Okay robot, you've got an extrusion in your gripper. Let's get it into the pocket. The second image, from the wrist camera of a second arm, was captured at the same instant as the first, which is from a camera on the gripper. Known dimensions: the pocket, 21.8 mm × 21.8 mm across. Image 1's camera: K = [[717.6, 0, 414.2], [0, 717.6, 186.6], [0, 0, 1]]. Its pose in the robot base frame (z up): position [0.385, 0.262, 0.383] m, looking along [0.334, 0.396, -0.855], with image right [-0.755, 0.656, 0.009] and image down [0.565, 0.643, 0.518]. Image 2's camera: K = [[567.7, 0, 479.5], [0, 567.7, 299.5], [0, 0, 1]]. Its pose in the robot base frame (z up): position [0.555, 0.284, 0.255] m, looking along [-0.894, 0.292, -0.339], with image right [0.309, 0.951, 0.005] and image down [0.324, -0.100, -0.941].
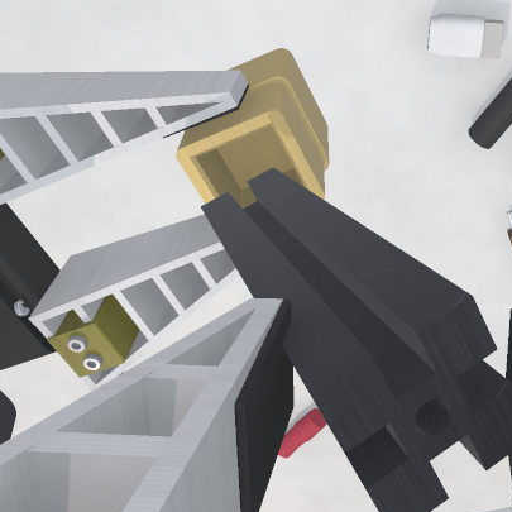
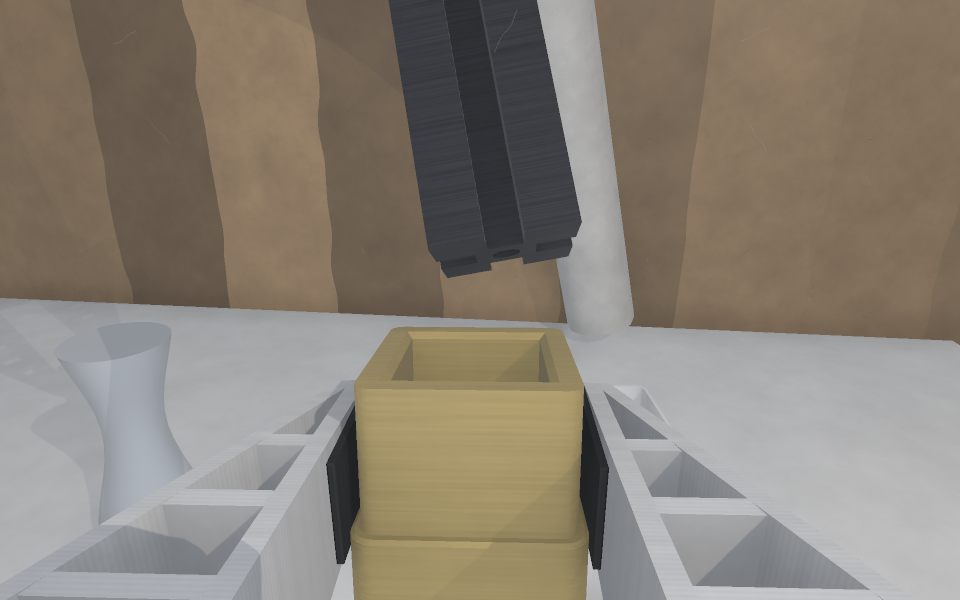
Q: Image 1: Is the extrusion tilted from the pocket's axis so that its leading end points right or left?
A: left
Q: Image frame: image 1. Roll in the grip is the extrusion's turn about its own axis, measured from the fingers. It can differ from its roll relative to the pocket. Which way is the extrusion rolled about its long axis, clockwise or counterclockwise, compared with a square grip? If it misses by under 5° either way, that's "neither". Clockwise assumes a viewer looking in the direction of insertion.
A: counterclockwise
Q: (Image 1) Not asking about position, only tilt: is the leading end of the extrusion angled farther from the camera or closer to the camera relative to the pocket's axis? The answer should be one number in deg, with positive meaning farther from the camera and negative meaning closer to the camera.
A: 21
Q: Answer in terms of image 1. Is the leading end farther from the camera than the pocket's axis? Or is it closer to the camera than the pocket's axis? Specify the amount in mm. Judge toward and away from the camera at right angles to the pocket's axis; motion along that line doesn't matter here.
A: 4.2 mm farther
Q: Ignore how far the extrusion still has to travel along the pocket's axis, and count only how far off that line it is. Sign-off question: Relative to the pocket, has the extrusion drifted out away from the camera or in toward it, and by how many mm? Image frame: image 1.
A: Out away from the camera, 4.2 mm
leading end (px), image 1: (256, 221)
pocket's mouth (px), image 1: (252, 177)
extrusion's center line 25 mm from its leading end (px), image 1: (276, 243)
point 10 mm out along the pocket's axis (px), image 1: (249, 194)
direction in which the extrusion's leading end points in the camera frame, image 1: [-0.38, -0.15, 0.91]
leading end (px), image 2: (506, 253)
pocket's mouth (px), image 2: (472, 353)
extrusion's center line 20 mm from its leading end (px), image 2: (483, 126)
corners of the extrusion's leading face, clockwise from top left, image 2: (428, 250), (581, 222), (568, 256), (447, 278)
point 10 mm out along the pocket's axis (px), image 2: (472, 288)
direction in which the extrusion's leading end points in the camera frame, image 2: [0.17, 0.97, -0.15]
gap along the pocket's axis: 15.3 mm
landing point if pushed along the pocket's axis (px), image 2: (505, 354)
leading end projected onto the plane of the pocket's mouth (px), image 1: (260, 192)
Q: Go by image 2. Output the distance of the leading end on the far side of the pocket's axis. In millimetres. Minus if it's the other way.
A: -0.3
